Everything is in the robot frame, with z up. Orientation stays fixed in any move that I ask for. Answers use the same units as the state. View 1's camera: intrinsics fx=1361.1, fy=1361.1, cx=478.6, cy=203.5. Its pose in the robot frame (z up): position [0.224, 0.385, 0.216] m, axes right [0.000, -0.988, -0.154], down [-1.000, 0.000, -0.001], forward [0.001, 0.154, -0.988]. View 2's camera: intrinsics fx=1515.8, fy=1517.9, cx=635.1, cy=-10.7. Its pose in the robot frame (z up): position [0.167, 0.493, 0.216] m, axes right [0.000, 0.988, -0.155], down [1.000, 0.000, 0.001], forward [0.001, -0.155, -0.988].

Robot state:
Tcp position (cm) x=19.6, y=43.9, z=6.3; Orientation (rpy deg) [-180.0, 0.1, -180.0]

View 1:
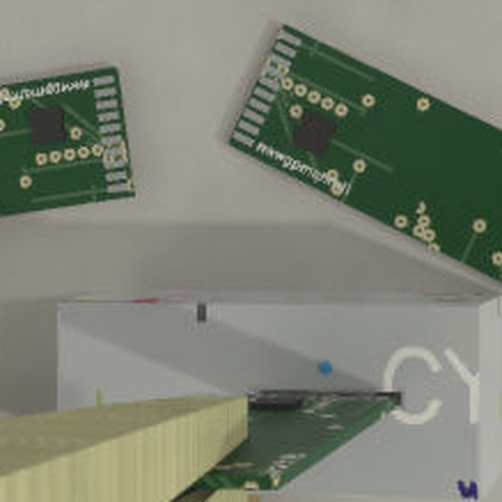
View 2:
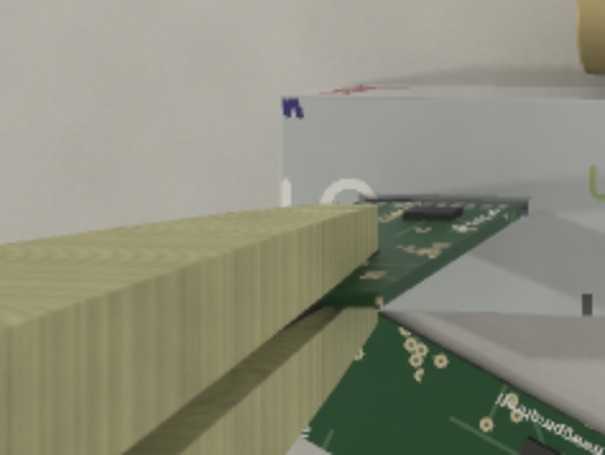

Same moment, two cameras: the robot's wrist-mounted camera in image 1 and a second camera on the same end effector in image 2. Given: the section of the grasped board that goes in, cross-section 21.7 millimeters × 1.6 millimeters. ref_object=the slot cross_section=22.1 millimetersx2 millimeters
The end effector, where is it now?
x=19.6, y=43.9, z=6.3
